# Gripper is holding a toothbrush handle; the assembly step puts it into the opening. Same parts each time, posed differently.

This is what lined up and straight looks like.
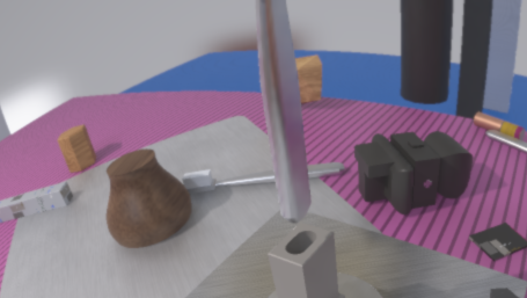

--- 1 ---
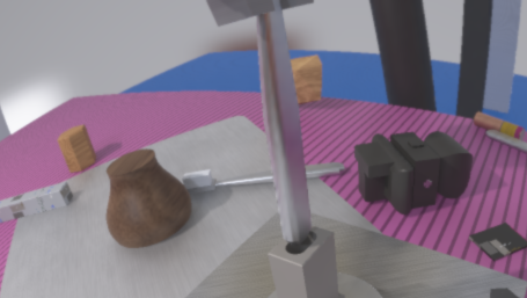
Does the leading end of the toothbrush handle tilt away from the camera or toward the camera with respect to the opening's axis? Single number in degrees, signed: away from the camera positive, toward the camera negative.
0

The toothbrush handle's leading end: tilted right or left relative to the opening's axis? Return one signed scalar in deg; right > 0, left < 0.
0

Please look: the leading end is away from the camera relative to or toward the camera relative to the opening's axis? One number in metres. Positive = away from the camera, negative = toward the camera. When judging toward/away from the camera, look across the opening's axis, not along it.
0.0017

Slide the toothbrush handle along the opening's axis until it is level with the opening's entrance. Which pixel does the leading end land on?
[298, 239]

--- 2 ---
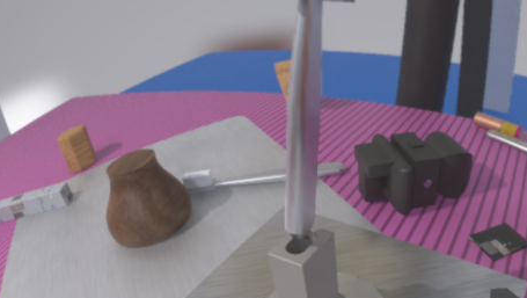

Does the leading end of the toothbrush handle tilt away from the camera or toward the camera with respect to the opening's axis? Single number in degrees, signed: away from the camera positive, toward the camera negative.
-5

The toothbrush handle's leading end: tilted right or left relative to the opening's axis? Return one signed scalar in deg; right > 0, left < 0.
-8

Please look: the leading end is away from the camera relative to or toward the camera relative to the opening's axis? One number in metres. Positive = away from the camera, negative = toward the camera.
0.0001

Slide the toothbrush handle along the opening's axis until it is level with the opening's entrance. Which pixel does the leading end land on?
[301, 241]
